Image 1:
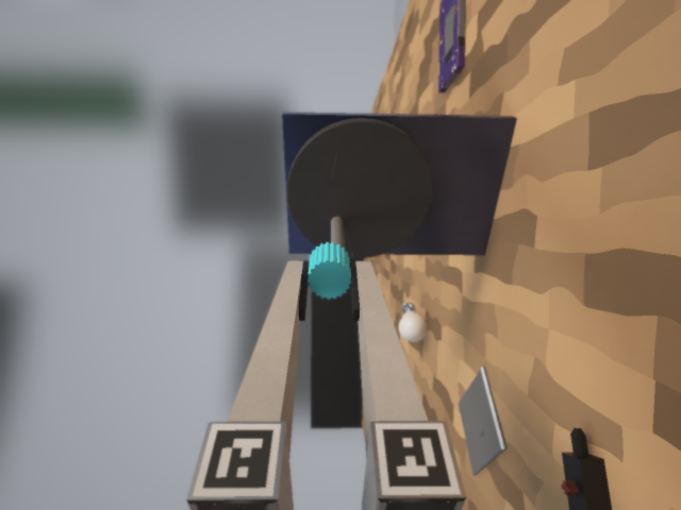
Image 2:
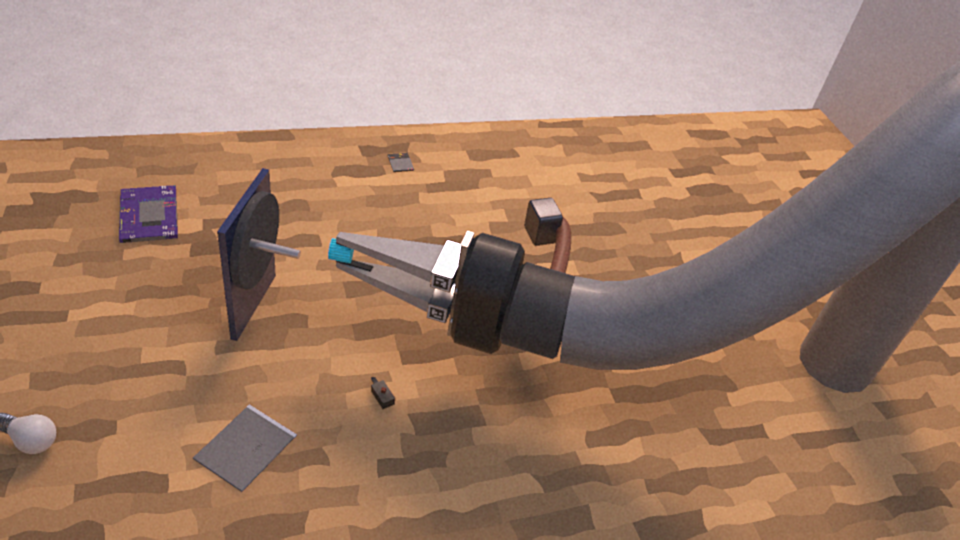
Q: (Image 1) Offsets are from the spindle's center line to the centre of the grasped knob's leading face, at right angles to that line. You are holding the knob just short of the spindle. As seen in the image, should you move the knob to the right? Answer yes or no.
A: Yes
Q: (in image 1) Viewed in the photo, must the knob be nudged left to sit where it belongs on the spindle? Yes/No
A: No
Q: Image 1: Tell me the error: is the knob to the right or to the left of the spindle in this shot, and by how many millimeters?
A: To the left, 4 millimeters
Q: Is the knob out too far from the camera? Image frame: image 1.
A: No
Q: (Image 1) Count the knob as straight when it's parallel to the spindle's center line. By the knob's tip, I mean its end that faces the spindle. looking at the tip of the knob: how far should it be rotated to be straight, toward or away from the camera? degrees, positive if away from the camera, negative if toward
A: -5°
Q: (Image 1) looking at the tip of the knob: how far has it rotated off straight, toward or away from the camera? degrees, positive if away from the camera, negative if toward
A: +5°
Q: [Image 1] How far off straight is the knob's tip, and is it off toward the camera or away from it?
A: 5°, away from the camera
